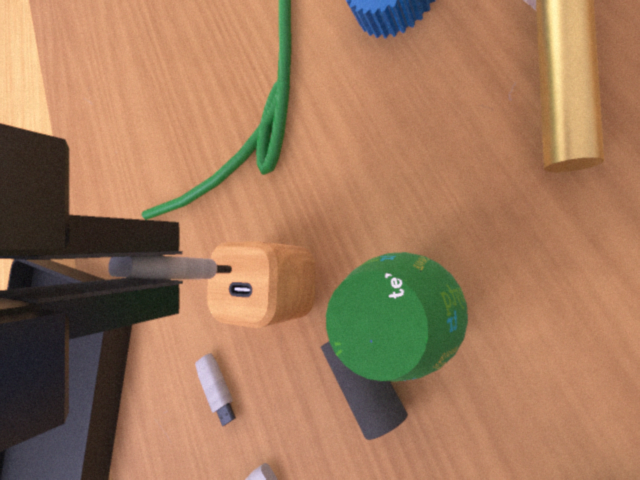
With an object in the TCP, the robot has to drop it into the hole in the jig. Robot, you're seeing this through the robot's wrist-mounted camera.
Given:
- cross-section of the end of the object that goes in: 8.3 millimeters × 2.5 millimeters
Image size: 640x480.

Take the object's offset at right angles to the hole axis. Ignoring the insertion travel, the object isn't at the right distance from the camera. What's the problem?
It's too close to the camera.
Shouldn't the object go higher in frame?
No
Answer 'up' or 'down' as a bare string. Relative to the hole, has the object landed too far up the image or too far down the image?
up
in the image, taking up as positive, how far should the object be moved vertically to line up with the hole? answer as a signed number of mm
-6.7 mm
